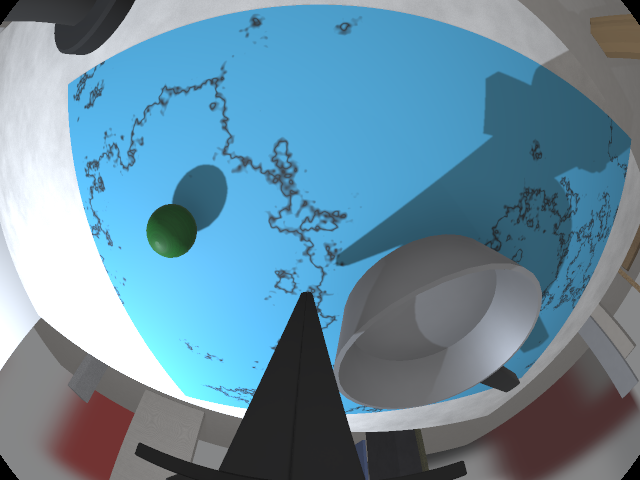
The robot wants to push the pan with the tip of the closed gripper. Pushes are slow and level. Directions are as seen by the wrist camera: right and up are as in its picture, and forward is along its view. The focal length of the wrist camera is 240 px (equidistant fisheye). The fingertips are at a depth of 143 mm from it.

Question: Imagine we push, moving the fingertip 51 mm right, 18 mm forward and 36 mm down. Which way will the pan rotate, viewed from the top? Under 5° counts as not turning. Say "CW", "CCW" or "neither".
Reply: CCW

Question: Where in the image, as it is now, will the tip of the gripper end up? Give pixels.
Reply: [379, 336]

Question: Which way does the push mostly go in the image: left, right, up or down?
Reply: right

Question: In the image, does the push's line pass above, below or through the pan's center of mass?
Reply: Below it
